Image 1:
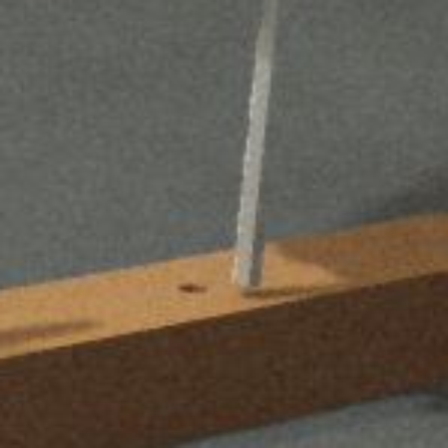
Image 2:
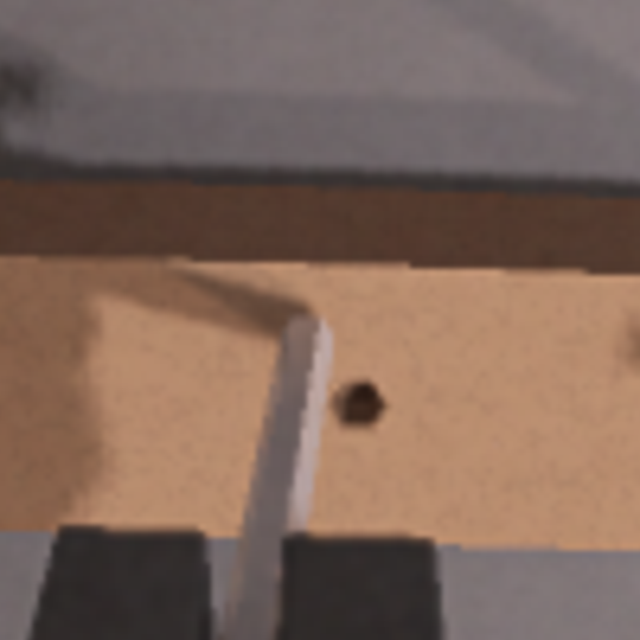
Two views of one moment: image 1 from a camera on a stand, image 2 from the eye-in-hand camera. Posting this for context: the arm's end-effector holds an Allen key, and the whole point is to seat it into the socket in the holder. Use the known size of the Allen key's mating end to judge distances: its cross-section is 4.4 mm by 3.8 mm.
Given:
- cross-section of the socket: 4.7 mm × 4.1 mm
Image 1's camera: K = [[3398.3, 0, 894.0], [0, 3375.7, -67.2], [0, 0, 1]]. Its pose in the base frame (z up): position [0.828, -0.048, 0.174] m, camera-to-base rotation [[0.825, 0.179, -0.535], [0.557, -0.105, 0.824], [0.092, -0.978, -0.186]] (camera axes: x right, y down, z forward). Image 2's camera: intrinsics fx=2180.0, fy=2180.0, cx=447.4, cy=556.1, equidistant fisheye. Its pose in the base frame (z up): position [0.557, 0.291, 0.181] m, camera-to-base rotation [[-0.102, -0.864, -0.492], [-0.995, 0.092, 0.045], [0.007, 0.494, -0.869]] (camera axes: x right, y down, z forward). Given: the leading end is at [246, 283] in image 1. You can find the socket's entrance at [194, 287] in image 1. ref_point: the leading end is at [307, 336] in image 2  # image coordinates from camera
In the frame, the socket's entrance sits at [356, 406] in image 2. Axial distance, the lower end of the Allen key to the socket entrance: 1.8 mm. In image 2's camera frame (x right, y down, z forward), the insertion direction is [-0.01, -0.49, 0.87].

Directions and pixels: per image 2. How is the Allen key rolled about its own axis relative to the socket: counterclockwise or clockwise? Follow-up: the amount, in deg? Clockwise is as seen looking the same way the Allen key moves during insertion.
Unclear from this view: probably between 14° clockwise and 18° counterclockwise. I'd look again from closer, or from another side.
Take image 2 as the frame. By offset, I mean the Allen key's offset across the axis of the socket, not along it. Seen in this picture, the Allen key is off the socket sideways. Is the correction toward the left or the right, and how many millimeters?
Toward the right, 5 mm
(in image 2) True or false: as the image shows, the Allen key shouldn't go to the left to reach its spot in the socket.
True
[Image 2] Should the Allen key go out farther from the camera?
Yes
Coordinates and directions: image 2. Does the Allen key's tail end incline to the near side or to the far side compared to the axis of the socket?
near side
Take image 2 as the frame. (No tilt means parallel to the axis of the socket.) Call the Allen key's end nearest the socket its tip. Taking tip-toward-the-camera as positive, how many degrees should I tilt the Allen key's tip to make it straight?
3 degrees
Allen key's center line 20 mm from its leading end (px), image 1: [259, 156]
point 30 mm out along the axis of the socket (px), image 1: [205, 93]
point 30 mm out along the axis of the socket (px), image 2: [343, 589]
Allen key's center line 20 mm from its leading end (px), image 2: [290, 434]
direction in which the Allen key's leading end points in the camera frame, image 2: [0.00, -0.45, 0.89]
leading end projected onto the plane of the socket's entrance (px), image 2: [308, 327]
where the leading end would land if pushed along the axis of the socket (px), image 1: [245, 295]
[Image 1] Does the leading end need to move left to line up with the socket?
yes
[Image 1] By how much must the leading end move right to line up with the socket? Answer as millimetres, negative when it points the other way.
-7
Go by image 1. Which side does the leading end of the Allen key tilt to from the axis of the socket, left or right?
left
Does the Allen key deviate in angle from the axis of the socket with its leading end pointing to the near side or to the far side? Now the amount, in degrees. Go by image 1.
far side, 2°
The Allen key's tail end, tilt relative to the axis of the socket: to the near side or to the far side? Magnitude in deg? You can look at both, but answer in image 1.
near side, 2°
